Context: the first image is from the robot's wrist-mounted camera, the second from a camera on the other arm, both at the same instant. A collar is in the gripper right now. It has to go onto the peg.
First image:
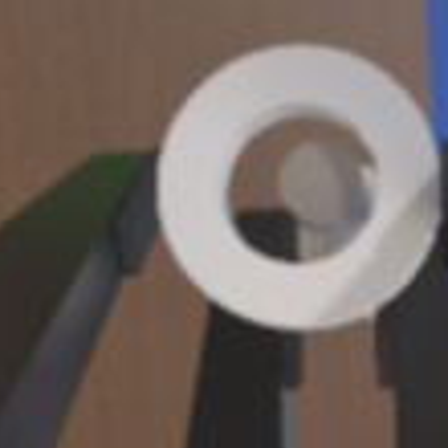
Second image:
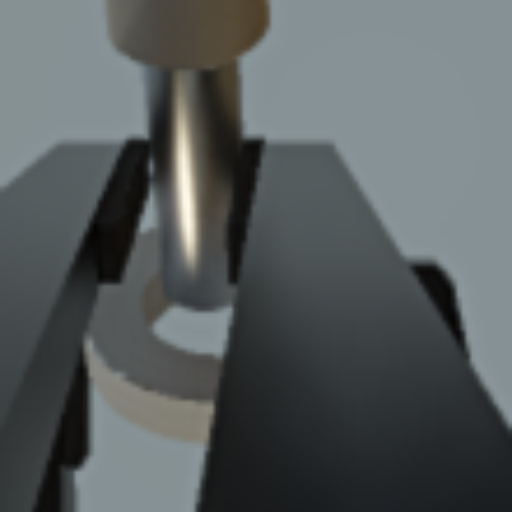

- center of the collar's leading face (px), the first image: x=303, y=192
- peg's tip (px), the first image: x=321, y=181
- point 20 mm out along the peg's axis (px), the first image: x=298, y=143
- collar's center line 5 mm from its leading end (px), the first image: x=297, y=184
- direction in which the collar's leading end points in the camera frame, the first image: [0.01, 0.21, 0.98]
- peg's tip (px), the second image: x=207, y=282
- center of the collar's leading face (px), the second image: x=224, y=298
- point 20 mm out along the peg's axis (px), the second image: x=219, y=435
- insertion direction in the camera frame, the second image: [0.00, -0.82, -0.57]
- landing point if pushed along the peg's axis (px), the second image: x=223, y=290
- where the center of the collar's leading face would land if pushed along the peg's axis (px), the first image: x=304, y=194
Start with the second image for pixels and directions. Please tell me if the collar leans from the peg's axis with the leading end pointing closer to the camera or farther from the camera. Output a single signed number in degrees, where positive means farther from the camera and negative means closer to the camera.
0
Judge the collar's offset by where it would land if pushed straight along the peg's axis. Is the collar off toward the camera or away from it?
toward
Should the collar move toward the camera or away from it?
away
